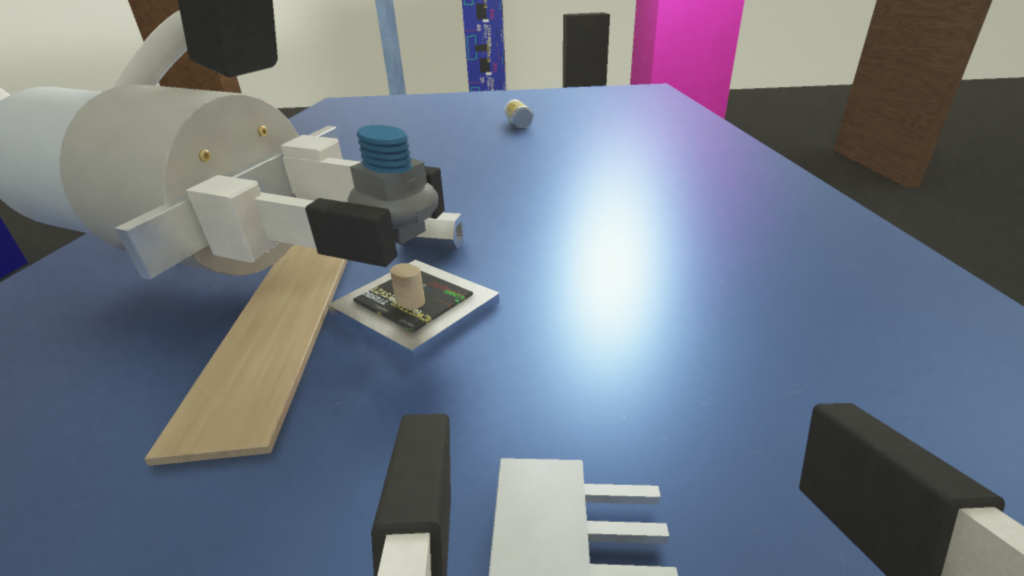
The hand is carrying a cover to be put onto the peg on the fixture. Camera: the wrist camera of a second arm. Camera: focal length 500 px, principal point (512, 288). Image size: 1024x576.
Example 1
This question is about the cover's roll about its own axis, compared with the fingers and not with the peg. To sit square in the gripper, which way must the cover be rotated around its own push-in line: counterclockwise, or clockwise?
It must be rotated counterclockwise, by 19 degrees.

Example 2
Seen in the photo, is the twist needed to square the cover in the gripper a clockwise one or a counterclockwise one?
It's a counterclockwise twist.

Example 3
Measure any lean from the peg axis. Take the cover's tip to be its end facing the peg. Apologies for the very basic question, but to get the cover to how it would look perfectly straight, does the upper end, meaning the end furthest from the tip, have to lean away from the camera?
Yes

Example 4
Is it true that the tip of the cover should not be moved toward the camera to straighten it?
No
